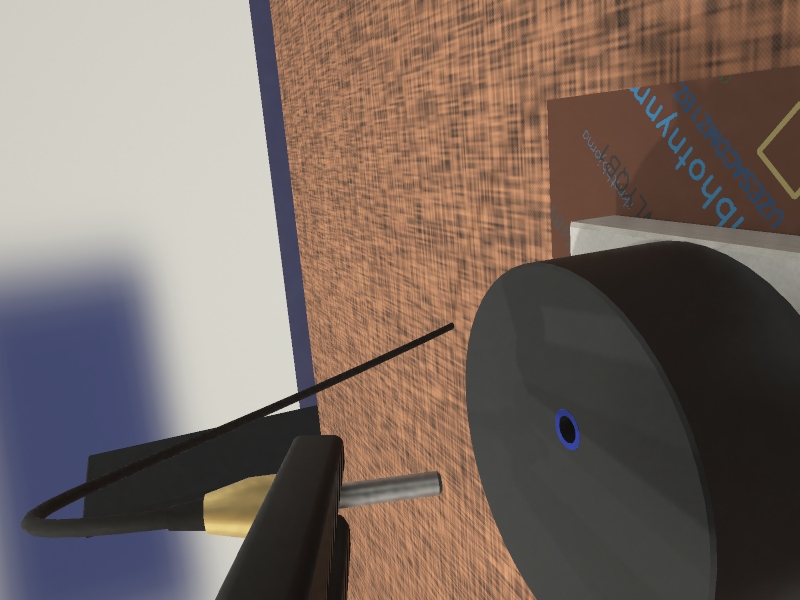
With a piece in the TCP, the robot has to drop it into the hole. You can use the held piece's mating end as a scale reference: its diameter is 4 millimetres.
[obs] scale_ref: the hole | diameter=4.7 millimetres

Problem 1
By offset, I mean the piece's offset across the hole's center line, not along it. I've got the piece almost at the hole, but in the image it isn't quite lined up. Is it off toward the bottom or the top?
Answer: bottom
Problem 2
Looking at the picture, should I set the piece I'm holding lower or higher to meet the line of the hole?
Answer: higher
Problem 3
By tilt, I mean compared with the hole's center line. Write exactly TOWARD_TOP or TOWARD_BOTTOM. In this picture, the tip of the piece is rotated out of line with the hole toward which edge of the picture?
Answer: TOWARD_BOTTOM
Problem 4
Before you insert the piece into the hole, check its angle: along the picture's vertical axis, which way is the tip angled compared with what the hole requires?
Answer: Down
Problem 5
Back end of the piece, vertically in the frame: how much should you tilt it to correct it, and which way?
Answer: 7°, down
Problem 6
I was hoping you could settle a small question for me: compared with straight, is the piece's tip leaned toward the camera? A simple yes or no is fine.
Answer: Yes
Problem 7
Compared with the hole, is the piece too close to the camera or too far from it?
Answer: Too far
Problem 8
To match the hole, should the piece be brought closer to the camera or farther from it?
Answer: Closer
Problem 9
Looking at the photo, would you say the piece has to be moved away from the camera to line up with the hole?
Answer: No
